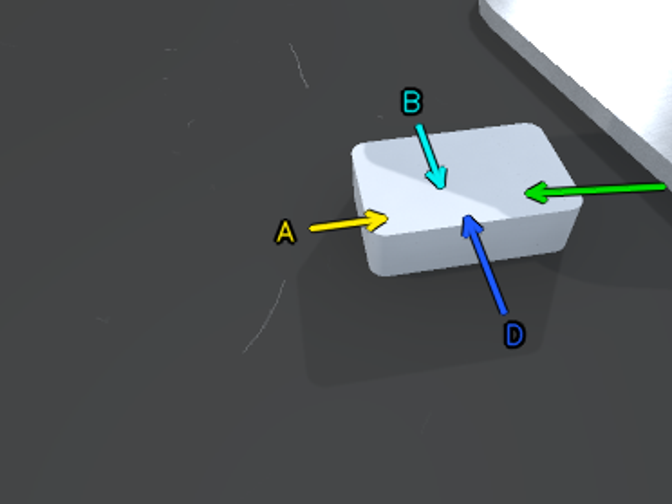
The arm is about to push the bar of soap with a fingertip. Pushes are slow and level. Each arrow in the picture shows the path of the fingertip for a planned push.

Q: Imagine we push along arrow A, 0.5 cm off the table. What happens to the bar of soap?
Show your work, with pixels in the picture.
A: The push goes from [312, 228] to [383, 218].
In the picture, it goes mostly right.
The center of mass is at [458, 196]. Projected to the push's height, it's at [456, 209].
The push's line passes through the center of mass.
Pushing right, through the center of mass, slides it with almost no turn.
Answer: It slides along with almost no turn.
